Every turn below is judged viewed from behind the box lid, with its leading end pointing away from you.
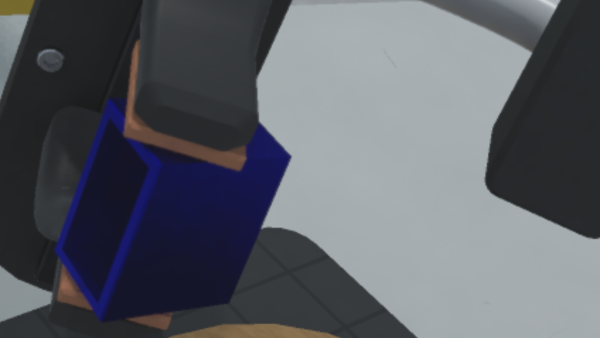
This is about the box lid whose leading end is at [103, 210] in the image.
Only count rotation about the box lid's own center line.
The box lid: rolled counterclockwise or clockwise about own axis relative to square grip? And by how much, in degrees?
4° clockwise
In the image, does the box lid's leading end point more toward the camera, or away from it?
toward
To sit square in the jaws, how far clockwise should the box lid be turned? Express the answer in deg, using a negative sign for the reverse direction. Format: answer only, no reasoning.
-4
